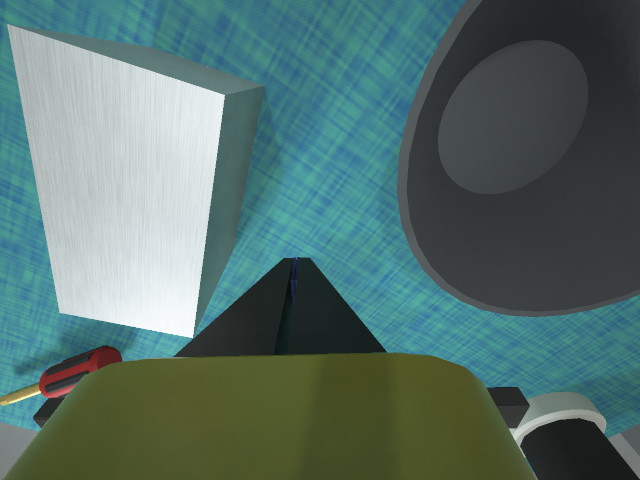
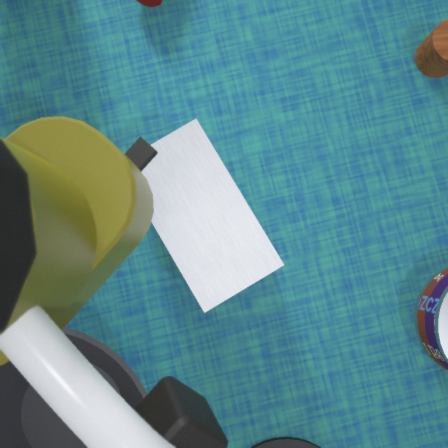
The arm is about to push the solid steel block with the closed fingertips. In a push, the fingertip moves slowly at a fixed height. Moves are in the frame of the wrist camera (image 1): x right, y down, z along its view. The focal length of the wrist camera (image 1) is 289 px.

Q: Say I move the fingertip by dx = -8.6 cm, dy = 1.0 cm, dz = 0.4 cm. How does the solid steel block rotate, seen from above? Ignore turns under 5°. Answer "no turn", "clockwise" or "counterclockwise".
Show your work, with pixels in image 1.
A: The push goes from [297, 269] to [122, 289].
In image 1, it goes mostly left.
The center of mass is at [171, 188]. Projected to the push's height, it's at [155, 201].
The push's line passes below the center of mass.
Pushing left, below the center of mass, turns it clockwise.
Answer: clockwise
